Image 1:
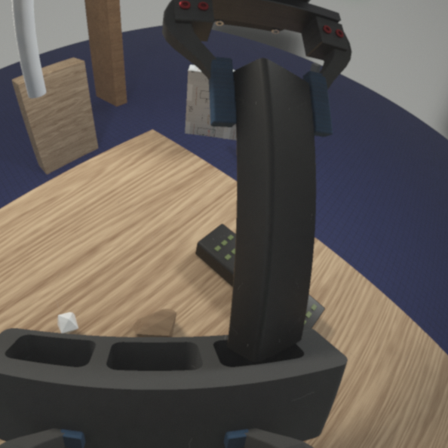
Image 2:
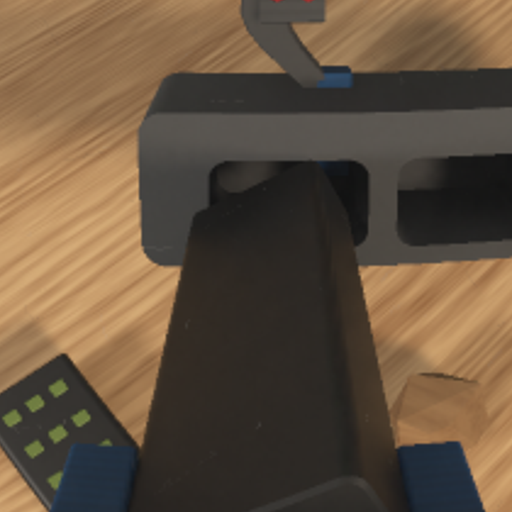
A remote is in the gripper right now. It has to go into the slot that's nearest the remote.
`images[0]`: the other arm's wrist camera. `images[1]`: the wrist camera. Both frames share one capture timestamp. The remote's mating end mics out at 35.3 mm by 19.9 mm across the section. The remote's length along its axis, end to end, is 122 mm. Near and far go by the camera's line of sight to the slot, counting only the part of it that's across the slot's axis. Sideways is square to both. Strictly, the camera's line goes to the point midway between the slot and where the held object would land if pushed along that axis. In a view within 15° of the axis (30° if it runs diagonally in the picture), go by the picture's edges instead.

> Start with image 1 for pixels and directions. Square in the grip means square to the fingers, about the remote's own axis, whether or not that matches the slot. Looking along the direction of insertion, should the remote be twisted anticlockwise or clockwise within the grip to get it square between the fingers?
clockwise
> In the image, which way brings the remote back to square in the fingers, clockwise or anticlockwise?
clockwise
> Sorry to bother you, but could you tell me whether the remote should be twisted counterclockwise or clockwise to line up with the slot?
Clockwise
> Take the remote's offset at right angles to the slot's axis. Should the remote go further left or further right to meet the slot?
left
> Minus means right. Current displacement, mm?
-3.0 mm
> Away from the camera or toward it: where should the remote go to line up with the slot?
Toward it
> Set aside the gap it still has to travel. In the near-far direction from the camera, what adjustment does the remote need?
Move it nearer the camera.
